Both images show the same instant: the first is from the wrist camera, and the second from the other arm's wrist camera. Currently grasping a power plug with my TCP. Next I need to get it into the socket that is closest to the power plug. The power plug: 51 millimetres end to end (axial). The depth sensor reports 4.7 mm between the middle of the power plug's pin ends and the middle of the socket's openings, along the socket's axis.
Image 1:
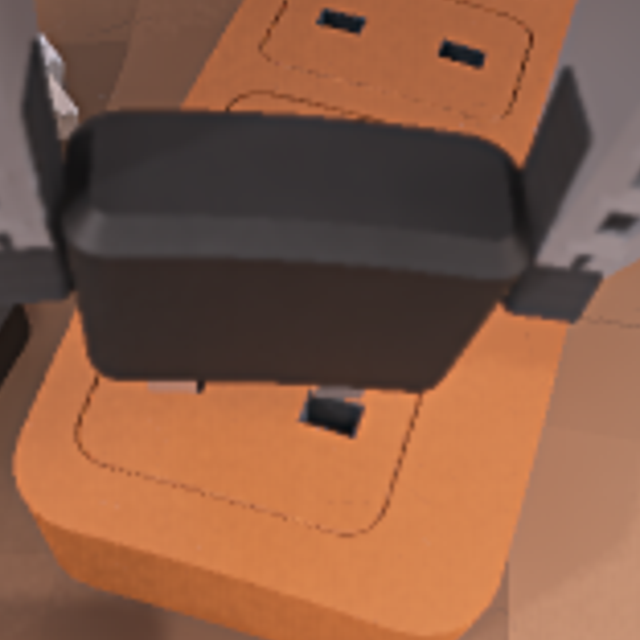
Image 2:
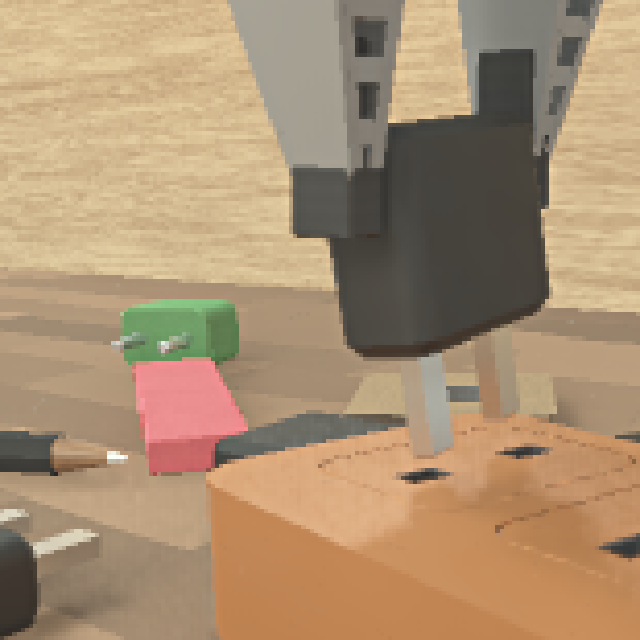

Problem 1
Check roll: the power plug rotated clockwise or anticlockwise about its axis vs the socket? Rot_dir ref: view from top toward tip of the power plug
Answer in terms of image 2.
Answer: Anticlockwise
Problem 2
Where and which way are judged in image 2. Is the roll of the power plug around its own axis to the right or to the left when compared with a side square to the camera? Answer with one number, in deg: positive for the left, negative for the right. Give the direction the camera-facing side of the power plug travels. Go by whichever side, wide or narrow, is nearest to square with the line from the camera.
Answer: +33
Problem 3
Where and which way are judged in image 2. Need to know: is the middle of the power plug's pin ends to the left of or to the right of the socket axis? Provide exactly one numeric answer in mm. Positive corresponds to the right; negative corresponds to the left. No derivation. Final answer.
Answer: -1
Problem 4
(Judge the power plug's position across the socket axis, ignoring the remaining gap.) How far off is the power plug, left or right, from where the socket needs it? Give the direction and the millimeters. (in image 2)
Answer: 1 mm left
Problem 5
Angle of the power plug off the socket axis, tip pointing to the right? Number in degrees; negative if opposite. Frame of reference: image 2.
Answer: +7
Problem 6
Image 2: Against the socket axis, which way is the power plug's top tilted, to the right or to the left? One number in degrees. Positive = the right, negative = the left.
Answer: -7
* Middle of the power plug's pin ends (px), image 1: (255, 382)
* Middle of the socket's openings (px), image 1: (256, 390)
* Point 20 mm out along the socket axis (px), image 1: (260, 314)
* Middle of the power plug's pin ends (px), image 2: (469, 434)
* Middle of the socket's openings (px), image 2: (476, 463)
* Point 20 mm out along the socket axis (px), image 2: (475, 343)
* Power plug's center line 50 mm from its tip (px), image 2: (426, 127)
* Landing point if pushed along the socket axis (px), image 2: (469, 461)
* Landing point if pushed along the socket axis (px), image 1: (254, 398)
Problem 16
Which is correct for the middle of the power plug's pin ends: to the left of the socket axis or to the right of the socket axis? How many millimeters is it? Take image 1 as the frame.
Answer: 0 mm
